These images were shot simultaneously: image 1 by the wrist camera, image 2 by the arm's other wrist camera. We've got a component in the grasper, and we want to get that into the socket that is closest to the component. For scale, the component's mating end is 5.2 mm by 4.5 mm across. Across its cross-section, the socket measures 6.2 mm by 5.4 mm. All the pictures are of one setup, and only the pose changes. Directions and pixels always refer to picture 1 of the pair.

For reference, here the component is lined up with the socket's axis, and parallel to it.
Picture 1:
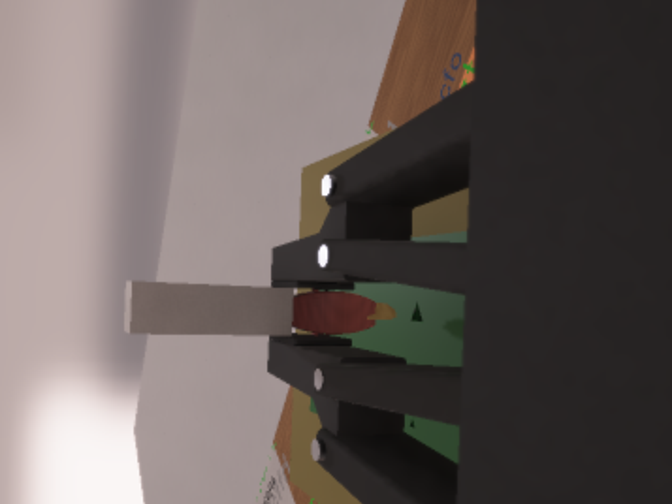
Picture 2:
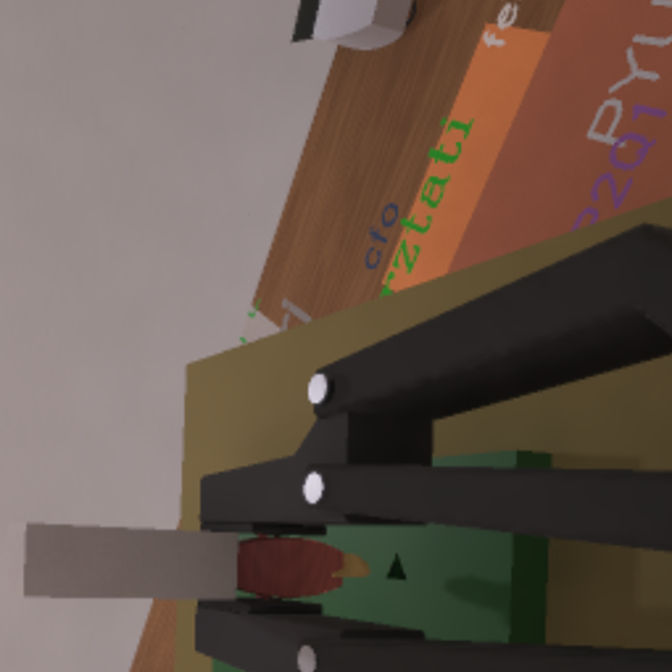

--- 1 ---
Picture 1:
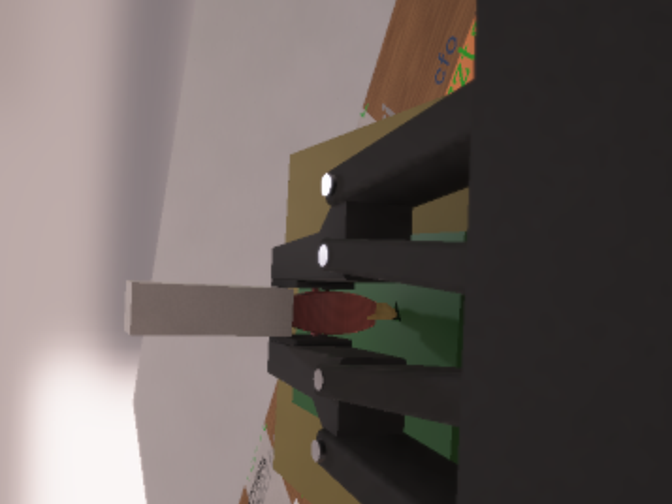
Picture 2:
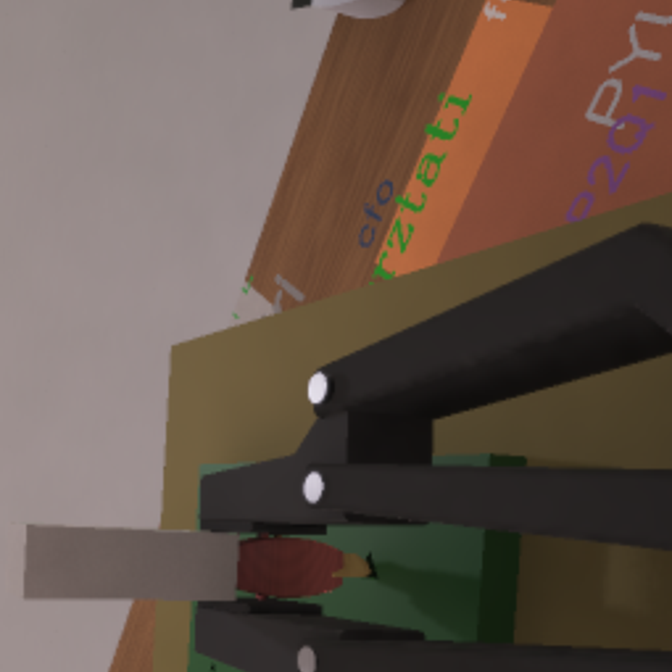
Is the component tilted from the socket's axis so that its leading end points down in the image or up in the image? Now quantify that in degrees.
Up, 0.1°
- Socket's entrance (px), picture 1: [395, 314]
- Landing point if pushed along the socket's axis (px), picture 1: [395, 314]
